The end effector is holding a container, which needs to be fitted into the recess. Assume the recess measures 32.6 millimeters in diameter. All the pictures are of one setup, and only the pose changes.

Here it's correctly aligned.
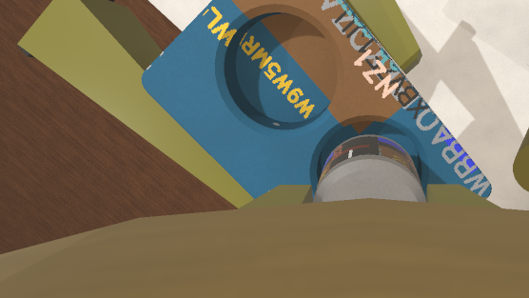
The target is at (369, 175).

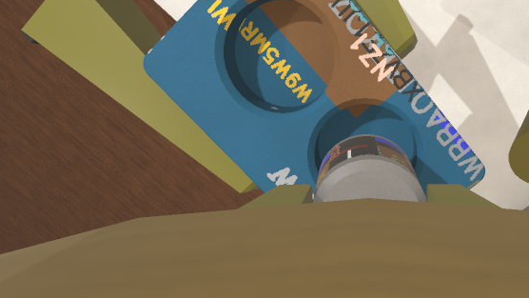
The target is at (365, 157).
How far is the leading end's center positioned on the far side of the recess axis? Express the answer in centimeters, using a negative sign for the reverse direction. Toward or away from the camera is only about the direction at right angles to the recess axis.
0.41

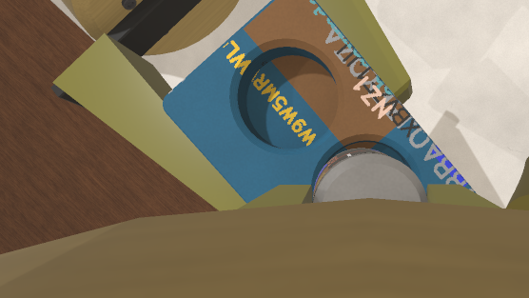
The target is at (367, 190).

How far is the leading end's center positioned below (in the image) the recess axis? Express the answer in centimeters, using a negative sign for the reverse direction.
0.04

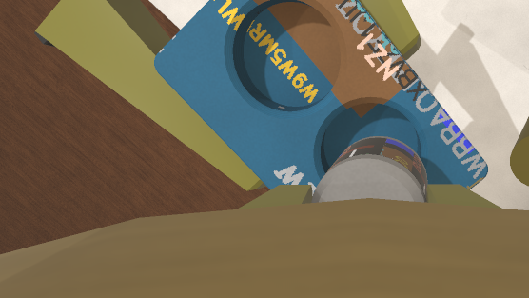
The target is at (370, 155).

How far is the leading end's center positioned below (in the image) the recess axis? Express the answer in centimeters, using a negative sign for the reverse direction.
0.49

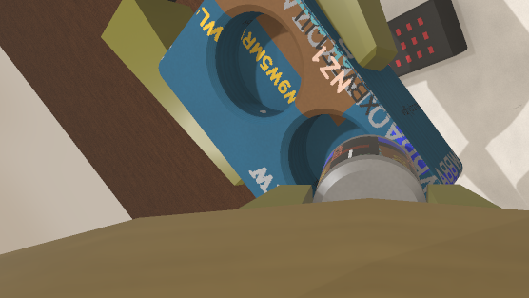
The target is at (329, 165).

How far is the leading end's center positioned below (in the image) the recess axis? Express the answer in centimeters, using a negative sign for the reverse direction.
0.03

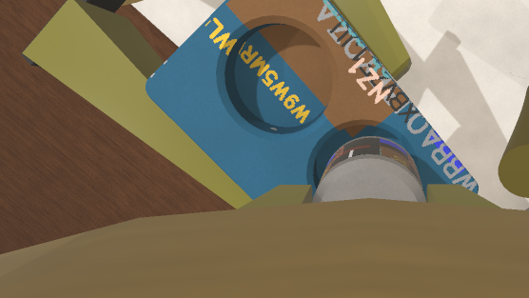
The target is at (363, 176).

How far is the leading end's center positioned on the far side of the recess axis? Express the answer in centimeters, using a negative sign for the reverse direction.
-0.17

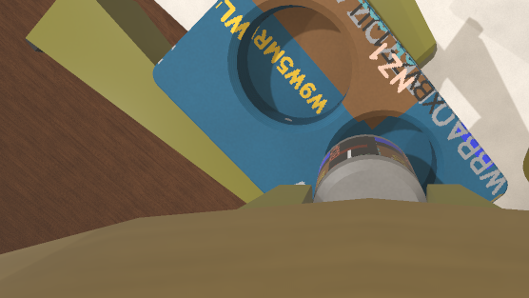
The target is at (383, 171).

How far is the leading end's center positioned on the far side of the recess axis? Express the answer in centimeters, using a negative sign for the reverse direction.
0.15

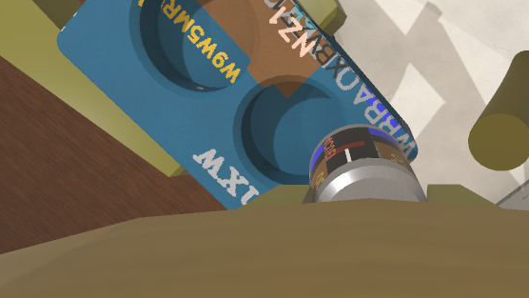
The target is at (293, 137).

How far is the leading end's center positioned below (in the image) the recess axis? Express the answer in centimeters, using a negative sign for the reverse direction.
0.70
